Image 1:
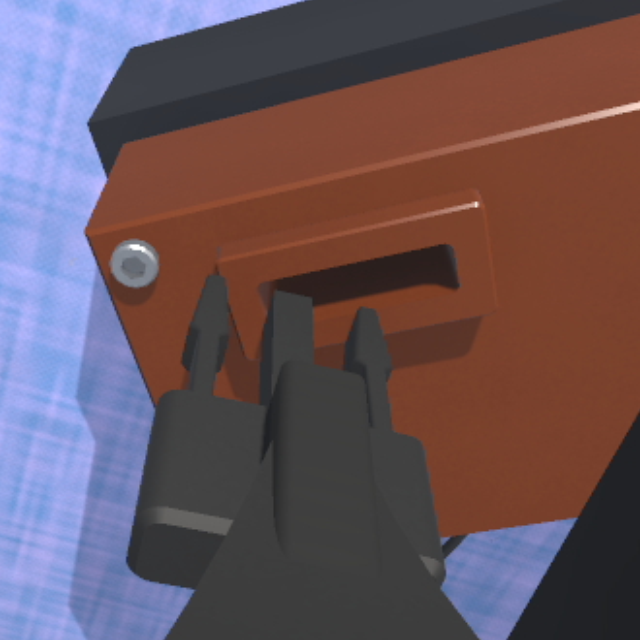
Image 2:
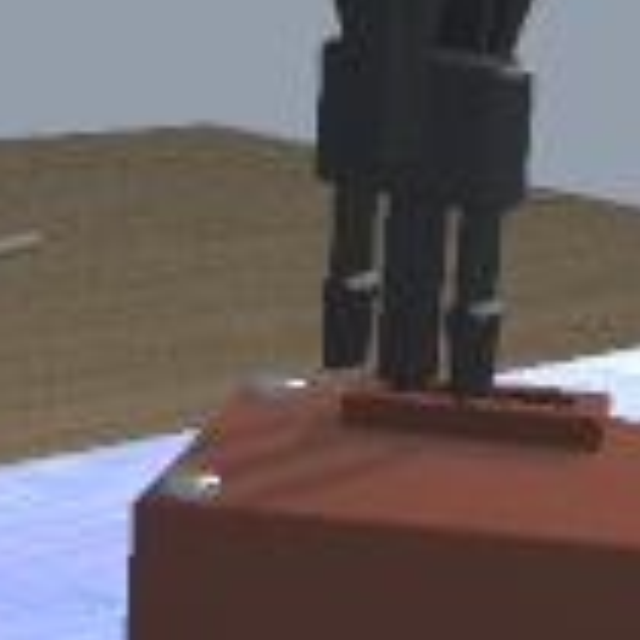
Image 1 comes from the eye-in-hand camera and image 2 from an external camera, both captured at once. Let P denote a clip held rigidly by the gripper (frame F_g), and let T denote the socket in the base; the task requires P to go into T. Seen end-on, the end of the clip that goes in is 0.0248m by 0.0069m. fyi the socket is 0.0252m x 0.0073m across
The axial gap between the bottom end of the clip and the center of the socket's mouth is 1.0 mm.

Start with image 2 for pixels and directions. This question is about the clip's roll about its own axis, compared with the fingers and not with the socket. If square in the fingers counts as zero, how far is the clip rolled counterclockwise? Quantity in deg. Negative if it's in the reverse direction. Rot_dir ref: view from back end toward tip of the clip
0.1
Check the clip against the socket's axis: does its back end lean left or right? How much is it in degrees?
0.3° left
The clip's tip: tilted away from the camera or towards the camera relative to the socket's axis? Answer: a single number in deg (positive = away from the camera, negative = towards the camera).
2.3
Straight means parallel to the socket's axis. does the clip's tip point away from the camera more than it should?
yes
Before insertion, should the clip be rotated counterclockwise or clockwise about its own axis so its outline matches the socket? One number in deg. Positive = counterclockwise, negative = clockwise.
27.8
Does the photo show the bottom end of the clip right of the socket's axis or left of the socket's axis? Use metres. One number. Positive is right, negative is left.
-0.0096
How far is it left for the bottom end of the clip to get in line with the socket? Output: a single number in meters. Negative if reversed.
-0.0096
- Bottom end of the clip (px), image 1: (286, 313)
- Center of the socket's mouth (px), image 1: (357, 288)
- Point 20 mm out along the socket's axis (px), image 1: (366, 377)
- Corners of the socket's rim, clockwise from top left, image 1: (254, 283), (452, 241), (460, 292), (268, 330)
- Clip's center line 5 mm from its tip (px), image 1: (286, 335)
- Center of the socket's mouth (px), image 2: (479, 392)
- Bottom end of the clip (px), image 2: (406, 380)
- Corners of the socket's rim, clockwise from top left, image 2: (387, 378), (577, 395), (572, 407), (379, 389)
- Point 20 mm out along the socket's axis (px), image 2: (490, 243)
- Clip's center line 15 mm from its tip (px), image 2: (413, 269)
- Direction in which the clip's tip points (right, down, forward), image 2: [-0.08, 0.97, 0.22]
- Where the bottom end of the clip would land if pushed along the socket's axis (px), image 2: (405, 387)
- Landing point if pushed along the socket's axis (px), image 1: (286, 309)
